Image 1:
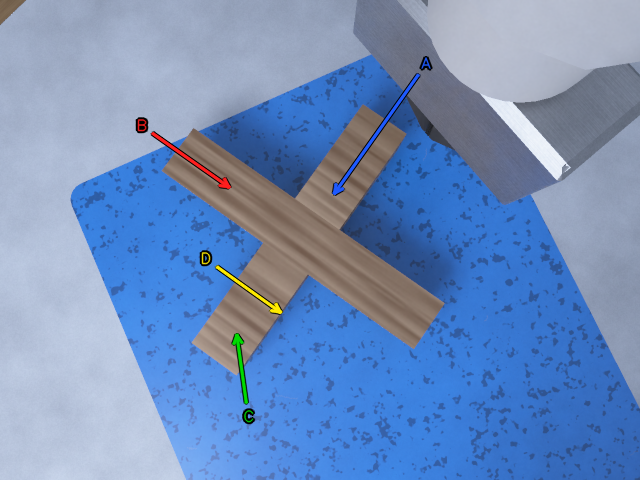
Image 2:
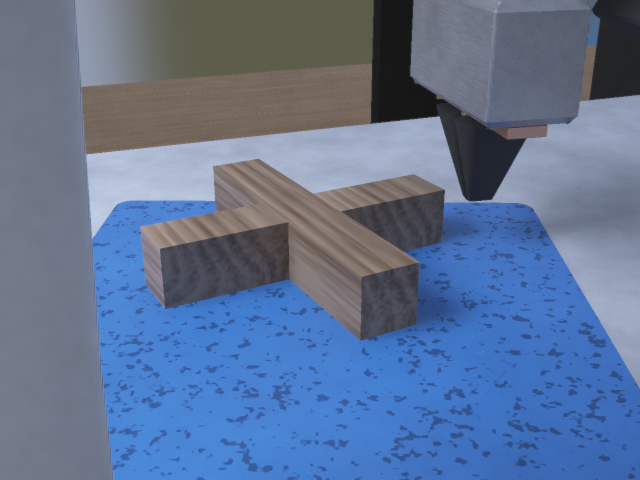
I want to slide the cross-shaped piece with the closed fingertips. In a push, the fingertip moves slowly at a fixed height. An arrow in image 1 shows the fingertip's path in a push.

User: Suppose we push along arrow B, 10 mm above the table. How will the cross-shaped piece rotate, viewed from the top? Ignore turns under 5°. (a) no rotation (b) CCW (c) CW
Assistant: a
